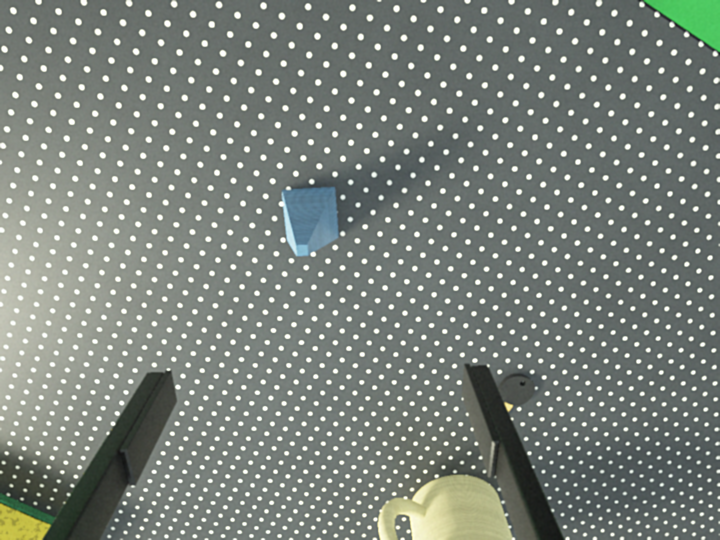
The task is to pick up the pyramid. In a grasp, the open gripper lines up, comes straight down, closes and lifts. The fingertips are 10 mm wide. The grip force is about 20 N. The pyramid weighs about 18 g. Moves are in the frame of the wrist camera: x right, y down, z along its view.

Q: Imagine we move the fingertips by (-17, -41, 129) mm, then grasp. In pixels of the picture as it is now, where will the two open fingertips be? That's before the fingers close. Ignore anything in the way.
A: (231, 250) and (379, 248)

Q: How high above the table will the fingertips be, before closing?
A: 25 mm

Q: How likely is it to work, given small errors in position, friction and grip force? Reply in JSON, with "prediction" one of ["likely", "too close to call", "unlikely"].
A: {"prediction": "too close to call"}
